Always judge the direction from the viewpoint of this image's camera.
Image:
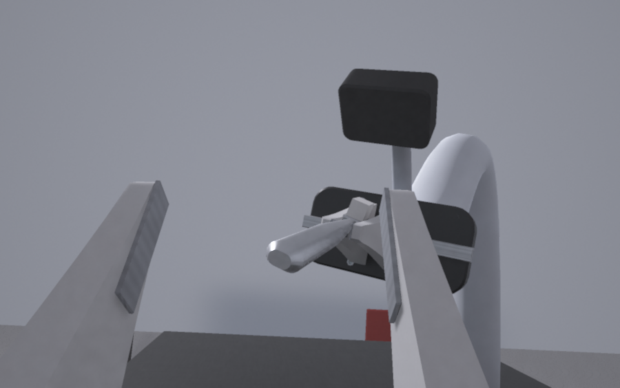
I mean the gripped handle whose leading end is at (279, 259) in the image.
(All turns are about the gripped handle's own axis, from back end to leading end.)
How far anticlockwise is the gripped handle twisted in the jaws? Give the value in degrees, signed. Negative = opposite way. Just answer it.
-14
